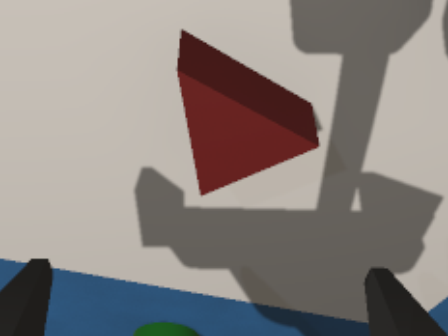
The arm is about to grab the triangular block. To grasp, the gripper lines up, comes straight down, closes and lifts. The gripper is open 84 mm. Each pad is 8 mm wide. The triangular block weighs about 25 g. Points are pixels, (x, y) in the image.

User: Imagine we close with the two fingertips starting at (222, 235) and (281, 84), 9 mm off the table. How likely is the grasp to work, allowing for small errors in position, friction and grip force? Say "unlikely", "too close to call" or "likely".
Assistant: too close to call
